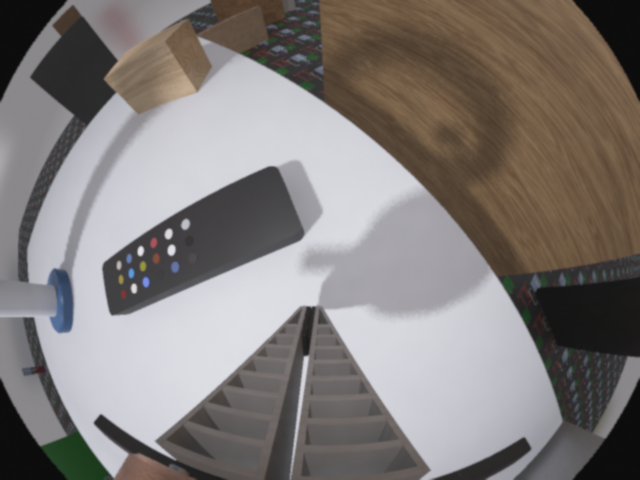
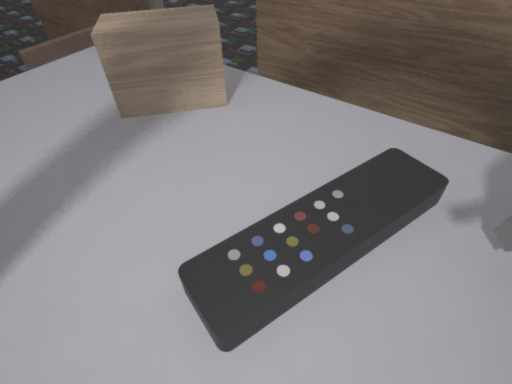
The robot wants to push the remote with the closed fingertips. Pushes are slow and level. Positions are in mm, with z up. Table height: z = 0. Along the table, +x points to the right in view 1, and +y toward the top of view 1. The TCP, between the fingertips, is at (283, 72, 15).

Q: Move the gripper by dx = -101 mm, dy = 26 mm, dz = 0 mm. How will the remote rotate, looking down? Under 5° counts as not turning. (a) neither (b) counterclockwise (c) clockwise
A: a
